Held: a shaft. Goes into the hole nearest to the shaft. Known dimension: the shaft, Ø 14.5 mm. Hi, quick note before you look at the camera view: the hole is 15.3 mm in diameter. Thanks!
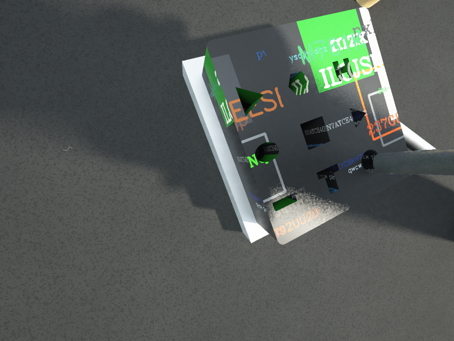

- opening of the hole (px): (370, 160)
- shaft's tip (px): (381, 163)
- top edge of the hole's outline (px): (371, 150)
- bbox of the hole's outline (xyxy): [362, 150, 378, 171]
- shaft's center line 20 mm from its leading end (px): (408, 162)
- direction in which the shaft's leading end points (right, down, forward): [-0.29, 0.04, 0.96]
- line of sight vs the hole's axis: 46 degrees
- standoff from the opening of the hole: 6.1 mm
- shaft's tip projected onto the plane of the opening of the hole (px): (373, 163)

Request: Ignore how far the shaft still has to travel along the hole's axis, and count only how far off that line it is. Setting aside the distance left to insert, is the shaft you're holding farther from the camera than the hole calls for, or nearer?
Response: Farther
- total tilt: 2 degrees
